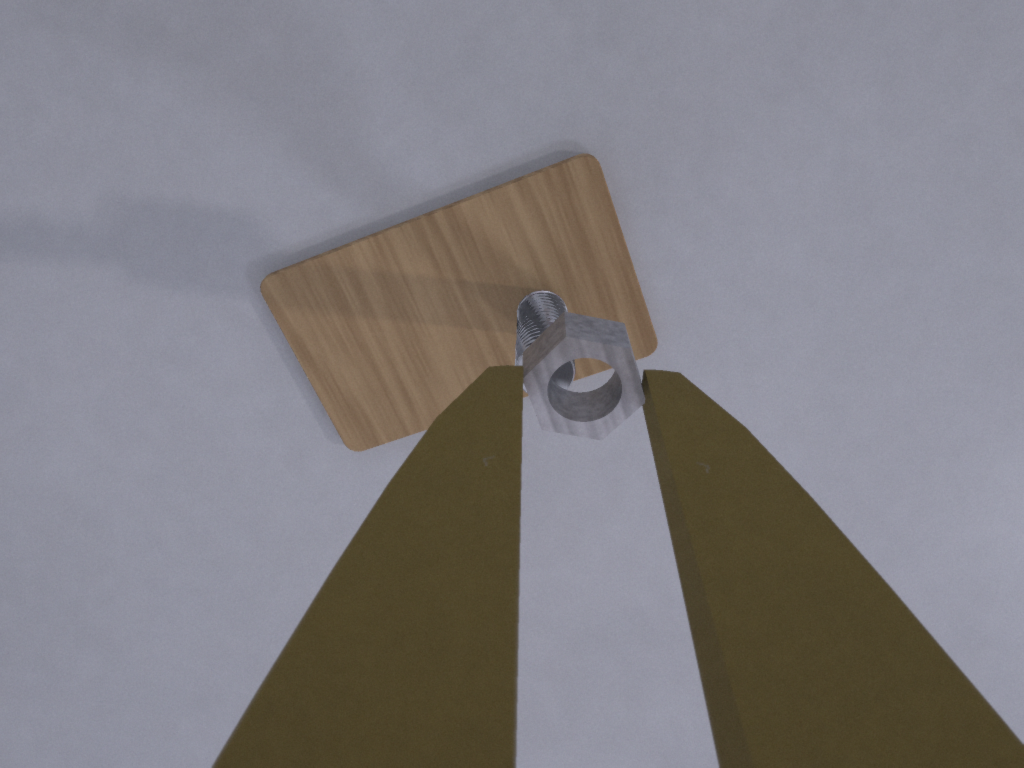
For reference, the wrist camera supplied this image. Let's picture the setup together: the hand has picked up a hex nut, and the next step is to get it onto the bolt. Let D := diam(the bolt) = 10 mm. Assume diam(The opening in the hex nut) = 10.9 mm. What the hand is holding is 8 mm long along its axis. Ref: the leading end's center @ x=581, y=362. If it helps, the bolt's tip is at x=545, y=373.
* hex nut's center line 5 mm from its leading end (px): x=583, y=378
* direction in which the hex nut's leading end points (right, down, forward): [0.02, -0.51, 0.86]
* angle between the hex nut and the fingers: 0 deg
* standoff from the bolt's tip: 4 mm
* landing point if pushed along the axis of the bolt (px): x=579, y=352
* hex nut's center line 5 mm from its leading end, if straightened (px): x=583, y=376
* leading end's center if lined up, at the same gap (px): x=545, y=383
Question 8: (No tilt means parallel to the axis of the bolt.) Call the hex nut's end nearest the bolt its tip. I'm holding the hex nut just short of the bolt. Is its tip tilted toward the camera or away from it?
Toward the camera.
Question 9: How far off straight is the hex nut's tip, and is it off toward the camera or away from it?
4°, toward the camera
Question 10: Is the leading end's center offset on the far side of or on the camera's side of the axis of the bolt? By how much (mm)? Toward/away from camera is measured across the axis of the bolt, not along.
3 mm to the camera's side
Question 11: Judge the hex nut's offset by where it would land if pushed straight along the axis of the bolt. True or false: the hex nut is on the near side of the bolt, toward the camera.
True
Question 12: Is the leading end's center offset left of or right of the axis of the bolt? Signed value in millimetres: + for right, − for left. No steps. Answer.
6
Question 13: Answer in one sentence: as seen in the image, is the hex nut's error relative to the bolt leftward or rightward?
Its error is rightward.
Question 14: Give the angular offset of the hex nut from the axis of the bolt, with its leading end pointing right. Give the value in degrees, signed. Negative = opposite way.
1
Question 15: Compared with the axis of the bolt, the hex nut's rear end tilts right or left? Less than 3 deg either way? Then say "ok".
ok
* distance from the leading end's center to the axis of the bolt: 7 mm
